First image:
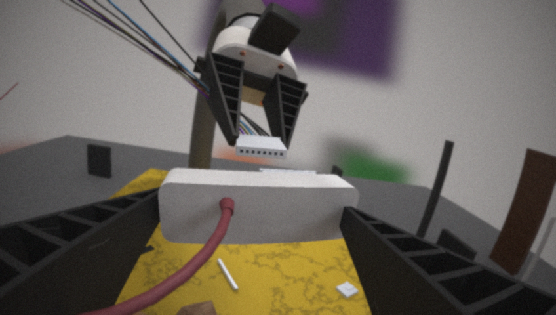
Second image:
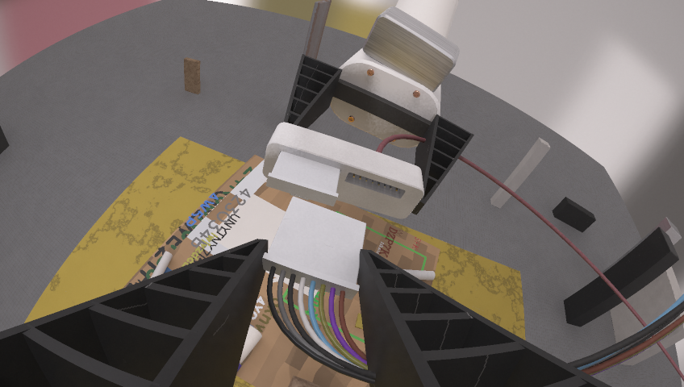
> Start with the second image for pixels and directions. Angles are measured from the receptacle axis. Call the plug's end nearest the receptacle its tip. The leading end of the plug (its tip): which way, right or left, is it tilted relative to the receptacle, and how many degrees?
Right, 4°
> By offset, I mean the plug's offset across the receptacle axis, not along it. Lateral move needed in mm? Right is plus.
17.2 mm
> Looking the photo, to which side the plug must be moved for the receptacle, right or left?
Right
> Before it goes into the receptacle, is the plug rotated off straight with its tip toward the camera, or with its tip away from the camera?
It's rotated with its tip away from the camera.
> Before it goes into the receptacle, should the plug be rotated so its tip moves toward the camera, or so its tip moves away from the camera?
It should be rotated so its tip moves toward the camera.
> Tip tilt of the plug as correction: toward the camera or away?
As correction, the tip should be tilted 5° toward the camera.
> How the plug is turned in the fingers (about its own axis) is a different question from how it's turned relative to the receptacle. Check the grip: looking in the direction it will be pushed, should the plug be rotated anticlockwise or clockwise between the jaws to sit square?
It should be rotated anticlockwise between the jaws.
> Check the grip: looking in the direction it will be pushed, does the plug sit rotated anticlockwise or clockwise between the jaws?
It sits rotated clockwise between the jaws.
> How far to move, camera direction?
12.6 mm away from the camera.
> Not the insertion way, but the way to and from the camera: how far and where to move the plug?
12.6 mm farther from the camera
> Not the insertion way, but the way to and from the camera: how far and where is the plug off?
12.6 mm too close to the camera
